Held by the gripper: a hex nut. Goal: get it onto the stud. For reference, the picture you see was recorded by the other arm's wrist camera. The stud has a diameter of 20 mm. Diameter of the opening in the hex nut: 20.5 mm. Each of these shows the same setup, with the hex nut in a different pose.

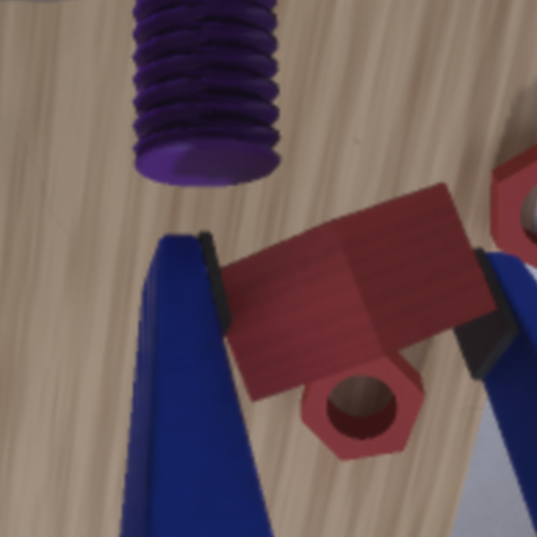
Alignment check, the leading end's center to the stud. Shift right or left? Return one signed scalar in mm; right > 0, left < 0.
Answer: -14.2

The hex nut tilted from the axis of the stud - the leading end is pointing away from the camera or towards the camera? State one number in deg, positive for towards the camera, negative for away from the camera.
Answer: 8
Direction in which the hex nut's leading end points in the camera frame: [-0.36, -0.93, 0.06]

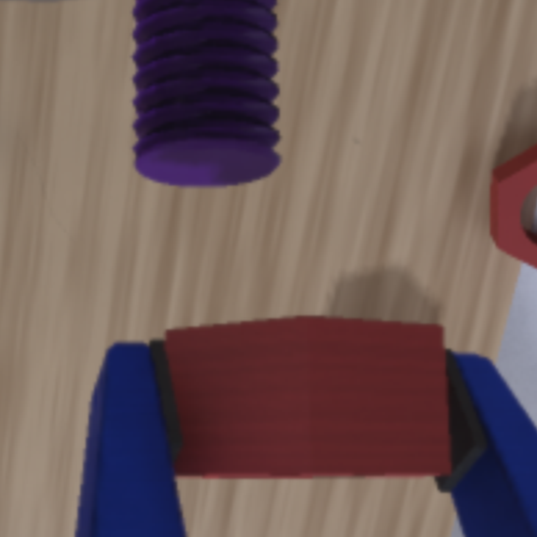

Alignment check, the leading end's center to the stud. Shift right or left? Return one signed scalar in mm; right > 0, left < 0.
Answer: -11.3

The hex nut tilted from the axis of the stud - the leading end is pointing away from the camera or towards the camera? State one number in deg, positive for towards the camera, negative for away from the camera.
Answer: 0
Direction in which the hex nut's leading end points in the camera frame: [0.00, -0.99, 0.17]

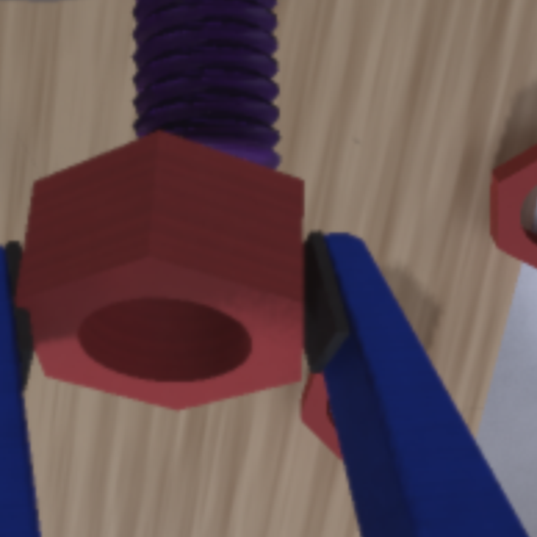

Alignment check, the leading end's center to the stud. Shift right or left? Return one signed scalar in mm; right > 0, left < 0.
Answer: 4.4

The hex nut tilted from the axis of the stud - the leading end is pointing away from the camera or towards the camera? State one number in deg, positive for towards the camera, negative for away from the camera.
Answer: -21
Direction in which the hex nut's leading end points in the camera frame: [0.07, -0.86, 0.51]

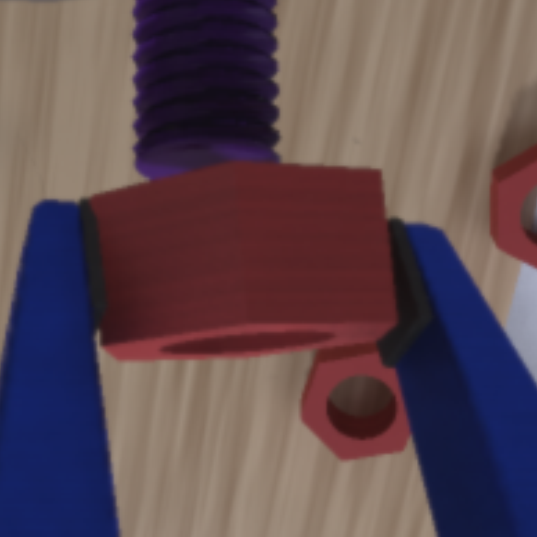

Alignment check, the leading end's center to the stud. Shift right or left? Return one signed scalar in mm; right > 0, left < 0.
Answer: -3.4

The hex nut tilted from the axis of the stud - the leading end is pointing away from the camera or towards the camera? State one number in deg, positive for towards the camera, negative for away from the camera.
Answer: 1
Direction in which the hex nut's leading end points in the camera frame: [-0.07, -0.99, 0.15]

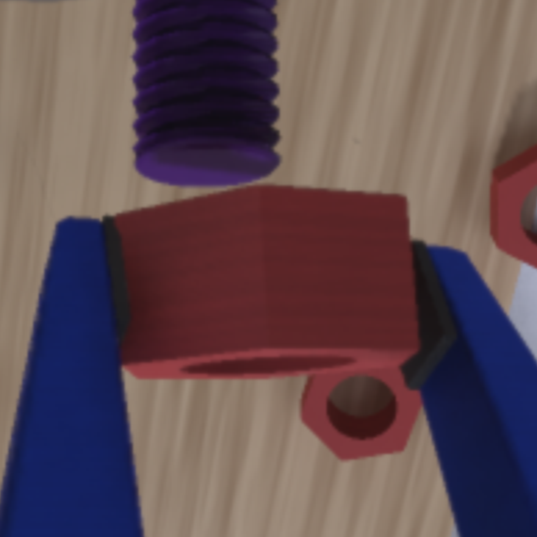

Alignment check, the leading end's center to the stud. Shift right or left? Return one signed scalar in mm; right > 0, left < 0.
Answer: -6.3

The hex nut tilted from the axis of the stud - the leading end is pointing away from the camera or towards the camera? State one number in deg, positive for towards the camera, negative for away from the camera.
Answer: 1
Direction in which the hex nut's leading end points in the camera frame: [-0.04, -0.99, 0.15]
